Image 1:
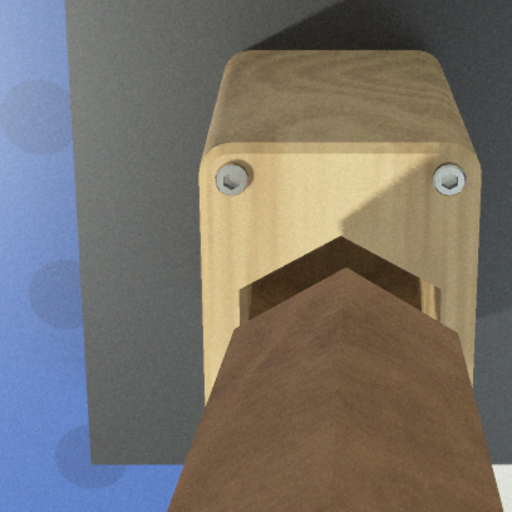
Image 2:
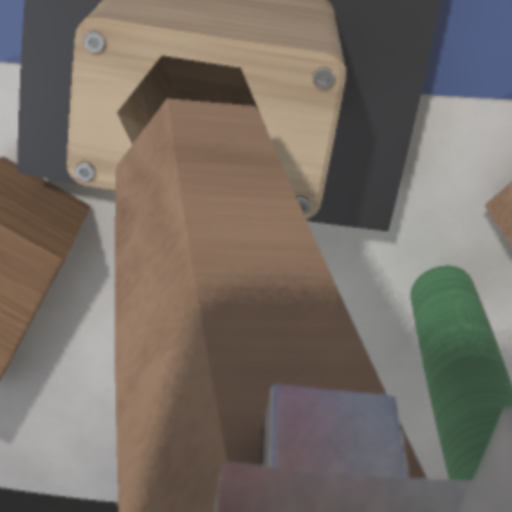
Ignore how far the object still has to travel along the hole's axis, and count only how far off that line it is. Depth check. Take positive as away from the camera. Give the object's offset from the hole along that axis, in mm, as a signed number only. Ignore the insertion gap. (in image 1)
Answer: -5.1
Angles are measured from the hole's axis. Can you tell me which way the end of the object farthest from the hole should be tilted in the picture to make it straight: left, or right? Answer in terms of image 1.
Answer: Right
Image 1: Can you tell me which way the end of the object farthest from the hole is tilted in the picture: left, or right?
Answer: Left
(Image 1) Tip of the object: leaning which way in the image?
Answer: Right
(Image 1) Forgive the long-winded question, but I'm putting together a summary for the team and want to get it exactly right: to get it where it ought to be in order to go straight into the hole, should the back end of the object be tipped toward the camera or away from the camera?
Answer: Away
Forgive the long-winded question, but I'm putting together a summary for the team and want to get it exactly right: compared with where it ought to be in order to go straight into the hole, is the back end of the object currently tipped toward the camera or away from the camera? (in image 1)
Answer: Toward
